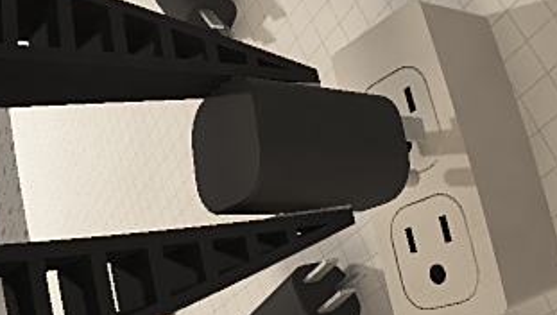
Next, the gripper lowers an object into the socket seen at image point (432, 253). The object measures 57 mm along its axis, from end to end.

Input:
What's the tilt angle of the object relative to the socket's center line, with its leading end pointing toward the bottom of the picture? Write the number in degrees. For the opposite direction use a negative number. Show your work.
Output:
Leading end at (410, 156)
50 mm back along its center line: (251, 148)
If it were straight, that would be at (253, 162)
The difference has a component of 14.6 px toward the top of the picture
At about 4.67 px/mm, that's 14.6 / 4.67 = 3.1 mm
Its rear end leans asin(3.1 / 50) = 4° that way, so its leading end points toward the bottom of the picture
=> 4

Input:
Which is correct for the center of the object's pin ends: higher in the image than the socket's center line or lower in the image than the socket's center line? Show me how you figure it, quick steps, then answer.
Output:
Leading end at (410, 156), socket at (432, 253)
Gap along the axis ≈ 4.7 mm
Pushed straight in, it lands at (421, 156)
Its miss has a component of 97.9 px toward the top of the picture
Scale that way ≈ 3.72 px/mm
Offset = 97.9 / 3.72 = 26.3 mm
=> Higher

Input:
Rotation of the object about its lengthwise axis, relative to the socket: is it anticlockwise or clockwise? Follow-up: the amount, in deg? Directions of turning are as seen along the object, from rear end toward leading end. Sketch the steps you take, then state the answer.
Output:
Across its leading end, its midline runs from (404, 127) to (416, 186)
Matched to the socket, that would run from (403, 127) to (416, 186)
So it's rolled about 2° clockwise
=> Clockwise, 2°

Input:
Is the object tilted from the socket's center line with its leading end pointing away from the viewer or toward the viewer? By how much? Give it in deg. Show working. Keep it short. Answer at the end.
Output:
If it were straight, the object would be seen about 41° from end-on
It's seen about 42° from end-on
Its rear end leans 42 - 41 = 1° away from the viewer, so its leading end points toward the viewer
=> Toward, 1°

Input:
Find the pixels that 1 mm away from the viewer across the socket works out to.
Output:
2.9

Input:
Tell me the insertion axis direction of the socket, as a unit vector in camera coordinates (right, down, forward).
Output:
[0.80, 0.01, 0.60]

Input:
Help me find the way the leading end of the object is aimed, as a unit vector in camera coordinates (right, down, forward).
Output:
[0.81, 0.07, 0.58]

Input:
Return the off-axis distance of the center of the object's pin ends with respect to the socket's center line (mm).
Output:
26.3 mm
